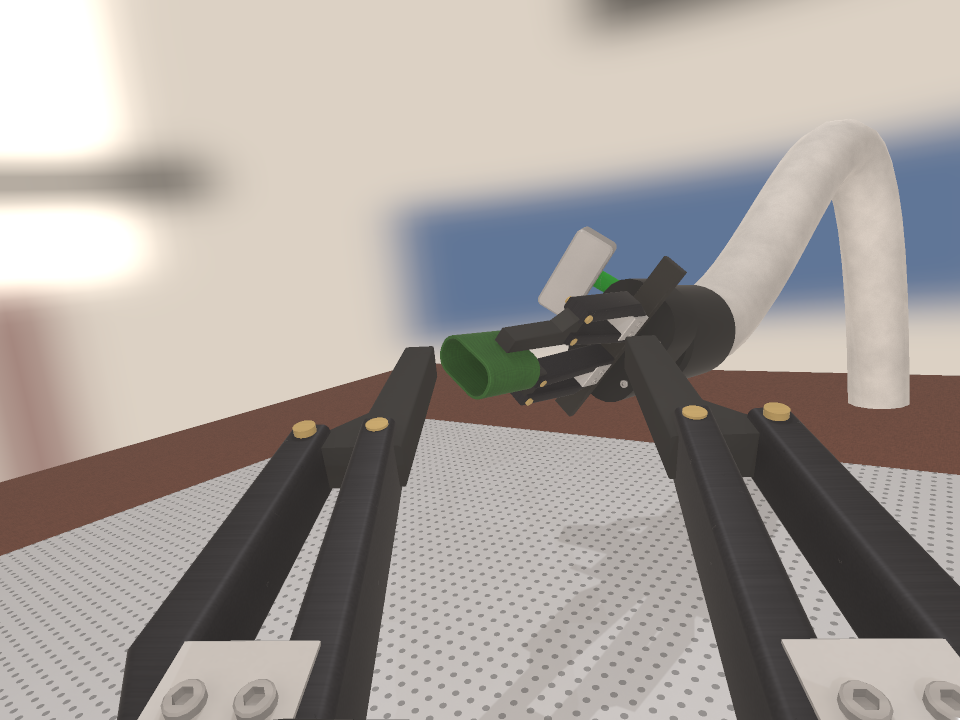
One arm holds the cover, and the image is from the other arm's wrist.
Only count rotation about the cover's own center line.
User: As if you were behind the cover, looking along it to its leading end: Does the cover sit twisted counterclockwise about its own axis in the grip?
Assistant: no
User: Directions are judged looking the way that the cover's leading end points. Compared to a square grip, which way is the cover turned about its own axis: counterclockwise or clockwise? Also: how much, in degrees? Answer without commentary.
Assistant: clockwise, 7°
